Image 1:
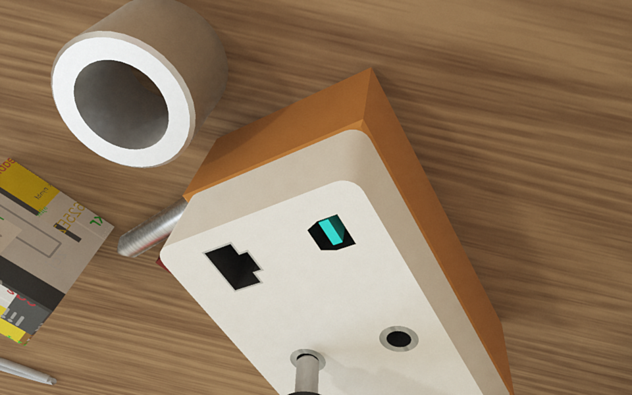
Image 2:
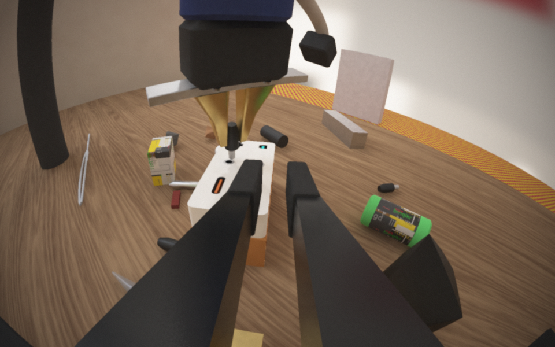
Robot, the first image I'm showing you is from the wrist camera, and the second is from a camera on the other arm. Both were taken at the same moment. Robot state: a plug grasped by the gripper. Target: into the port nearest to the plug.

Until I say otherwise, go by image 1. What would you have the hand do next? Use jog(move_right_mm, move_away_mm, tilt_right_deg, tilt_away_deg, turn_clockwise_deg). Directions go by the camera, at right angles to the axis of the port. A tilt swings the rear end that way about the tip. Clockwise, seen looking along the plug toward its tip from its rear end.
jog(0.0, 3.3, -7, -7, 0)
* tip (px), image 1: (308, 359)
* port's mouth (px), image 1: (307, 360)
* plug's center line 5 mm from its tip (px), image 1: (307, 378)
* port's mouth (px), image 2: (228, 161)
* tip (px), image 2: (231, 158)
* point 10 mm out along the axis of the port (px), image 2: (228, 150)
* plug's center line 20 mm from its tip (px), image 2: (231, 137)
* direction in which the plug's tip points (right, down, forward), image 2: [-0.11, 0.75, 0.65]
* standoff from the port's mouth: 2.1 mm
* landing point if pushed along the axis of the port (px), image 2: (231, 160)
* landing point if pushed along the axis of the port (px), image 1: (309, 352)
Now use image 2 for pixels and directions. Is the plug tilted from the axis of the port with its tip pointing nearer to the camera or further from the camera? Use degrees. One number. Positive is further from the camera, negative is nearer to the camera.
10
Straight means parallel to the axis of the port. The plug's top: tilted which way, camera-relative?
Toward the camera.
